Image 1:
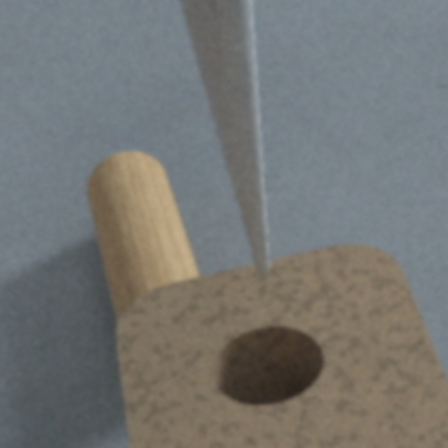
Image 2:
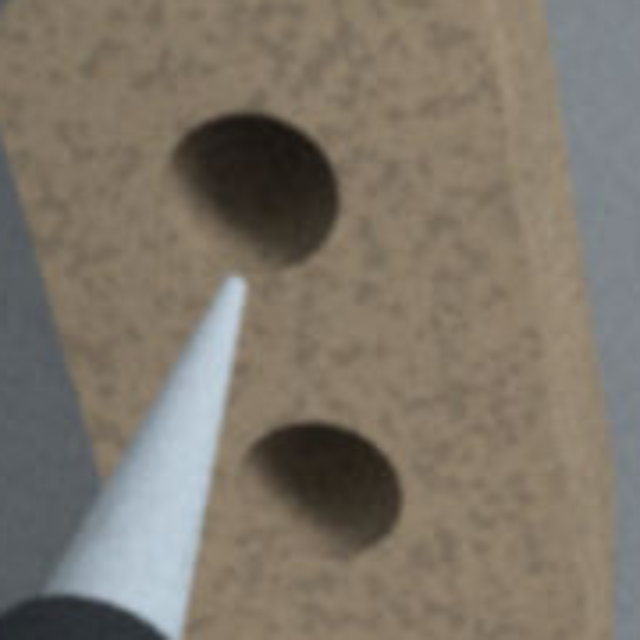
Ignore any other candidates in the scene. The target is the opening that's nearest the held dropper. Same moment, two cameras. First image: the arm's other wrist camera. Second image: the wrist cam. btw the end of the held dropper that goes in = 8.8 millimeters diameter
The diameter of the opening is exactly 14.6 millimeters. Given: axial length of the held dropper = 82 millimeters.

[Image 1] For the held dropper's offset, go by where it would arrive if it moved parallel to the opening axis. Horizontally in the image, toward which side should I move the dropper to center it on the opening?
The left.

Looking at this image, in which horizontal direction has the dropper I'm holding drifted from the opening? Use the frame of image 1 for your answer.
To the right.
